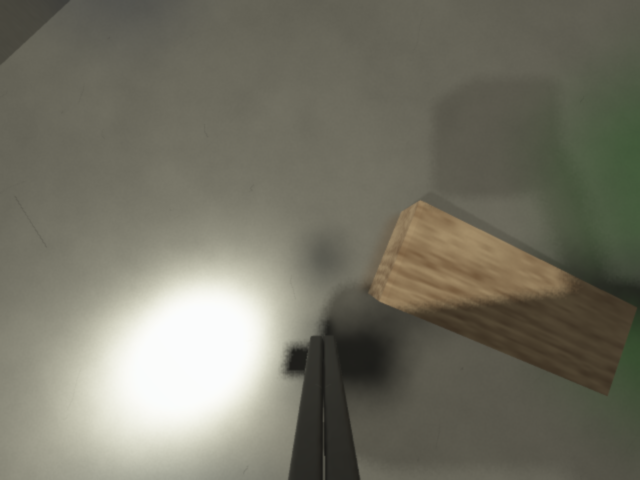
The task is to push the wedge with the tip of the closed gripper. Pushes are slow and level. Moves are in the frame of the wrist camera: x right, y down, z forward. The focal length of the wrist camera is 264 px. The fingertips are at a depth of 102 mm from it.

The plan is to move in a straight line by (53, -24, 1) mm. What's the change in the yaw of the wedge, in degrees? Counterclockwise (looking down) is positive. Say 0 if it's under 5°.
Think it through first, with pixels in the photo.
The push goes from (322, 345) to (457, 282).
In the photo, it goes mostly right.
The center of mass is at (479, 289). Projected to the push's height, it's at (485, 290).
The push's line passes above the center of mass.
Pushing right, above the center of mass, turns it clockwise.
Answer: -19
